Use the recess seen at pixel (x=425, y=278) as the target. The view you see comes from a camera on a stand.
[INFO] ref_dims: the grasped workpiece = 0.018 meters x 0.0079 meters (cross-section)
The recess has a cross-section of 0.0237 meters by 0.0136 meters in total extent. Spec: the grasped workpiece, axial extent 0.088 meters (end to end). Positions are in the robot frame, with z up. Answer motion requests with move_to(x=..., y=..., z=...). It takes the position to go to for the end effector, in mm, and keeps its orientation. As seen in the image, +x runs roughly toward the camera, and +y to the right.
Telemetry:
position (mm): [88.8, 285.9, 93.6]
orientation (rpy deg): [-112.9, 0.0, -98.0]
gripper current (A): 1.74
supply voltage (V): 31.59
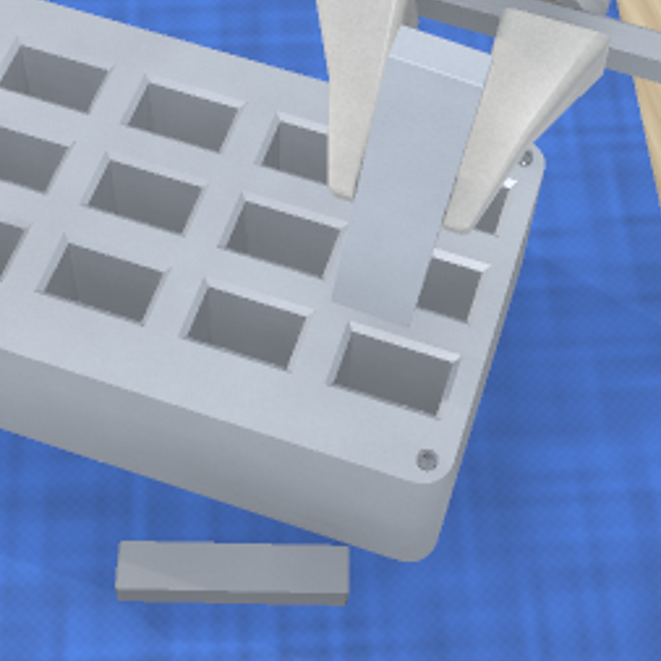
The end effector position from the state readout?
[88.8, 285.9, 93.6]
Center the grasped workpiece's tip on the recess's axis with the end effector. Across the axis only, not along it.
move_to(x=75.9, y=296.0, z=93.6)
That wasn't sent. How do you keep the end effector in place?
move_to(x=88.8, y=285.9, z=93.6)
